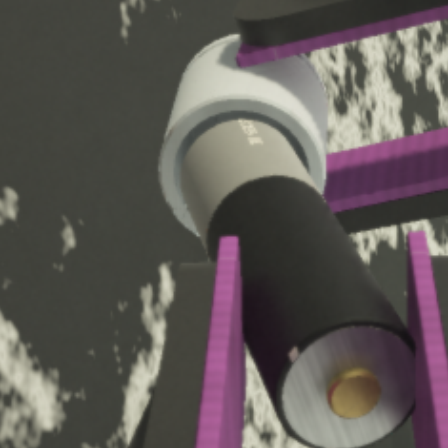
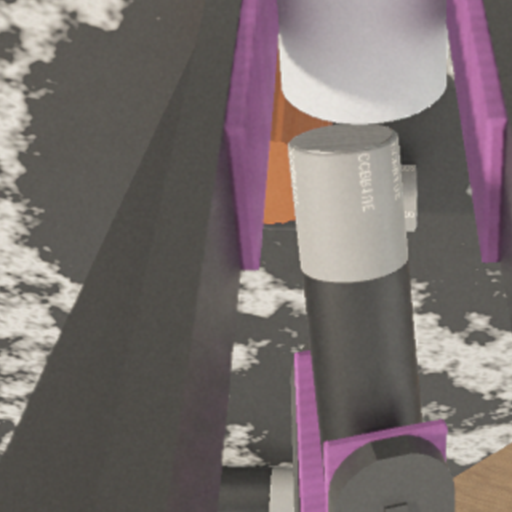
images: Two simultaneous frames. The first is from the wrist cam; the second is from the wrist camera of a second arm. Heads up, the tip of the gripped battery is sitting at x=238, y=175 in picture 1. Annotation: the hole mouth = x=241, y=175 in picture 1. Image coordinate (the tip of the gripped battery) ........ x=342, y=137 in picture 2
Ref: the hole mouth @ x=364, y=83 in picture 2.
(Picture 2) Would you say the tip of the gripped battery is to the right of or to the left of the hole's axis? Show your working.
Leading end at x=342, y=137, hole at x=364, y=83
Gap along the axis ≈ 7.2 mm
Pushed straight in, it lands at x=340, y=88
Its miss has a component of 24.3 px left
Scale that way ≈ 7.88 px/mm
Offset = 24.3 / 7.88 = 3.1 mm
Final answer: Left

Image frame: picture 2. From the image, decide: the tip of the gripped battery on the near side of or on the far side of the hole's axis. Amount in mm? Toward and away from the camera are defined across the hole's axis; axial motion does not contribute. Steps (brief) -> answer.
Picture 2: leading end at x=342, y=137, hole at x=364, y=83
Picture 1: leading end at x=238, y=175, hole at x=241, y=175
Let g be the gap along the axis, d the offset away from picture 2's camera, and s the offset to the right in picture 2
s ≈ -3.1 mm
In picture 2 it looks 6.8 mm out along the axis: 0.88 g - 0.48 d - 0.01 s = 6.8
In picture 1 it looks -0.4 mm across the axis (right is positive): -0.91 d + 0.42 s = -0.4
Solving: g = 7.2 mm, d = -1.0 mm
Final answer: Near side, 1.0 mm

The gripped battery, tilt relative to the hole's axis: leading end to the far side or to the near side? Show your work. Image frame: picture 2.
Leading end at x=342, y=137
30 mm back along its center line: x=363, y=350
If it were straight, that would be at x=350, y=318
The difference has a component of 38.3 px to the near side
At about 4.81 px/mm, that's 38.3 / 4.81 = 8.0 mm
Its rear end leans asin(8.0 / 30) = 15° that way, so its leading end points to the far side
Final answer: Far side

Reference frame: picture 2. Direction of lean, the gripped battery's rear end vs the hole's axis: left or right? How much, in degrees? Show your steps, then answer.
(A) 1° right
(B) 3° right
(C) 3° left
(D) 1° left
Leading end at x=342, y=137
30 mm back along its center line: x=363, y=350
If it were straight, that would be at x=350, y=318
The difference has a component of 11.5 px right
At about 7.23 px/mm, that's 11.5 / 7.23 = 1.6 mm
Its rear end leans asin(1.6 / 30) = 3° that way, so its leading end points left
Final answer: B
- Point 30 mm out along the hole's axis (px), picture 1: x=223, y=292
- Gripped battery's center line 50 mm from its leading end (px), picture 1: x=351, y=389
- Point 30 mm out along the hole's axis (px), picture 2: x=371, y=272
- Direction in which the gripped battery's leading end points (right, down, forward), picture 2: [-0.09, -0.97, -0.22]
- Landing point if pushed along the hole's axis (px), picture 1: x=242, y=151

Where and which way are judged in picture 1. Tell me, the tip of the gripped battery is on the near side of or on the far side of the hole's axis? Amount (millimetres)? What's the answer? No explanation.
Near side, 3.2 mm
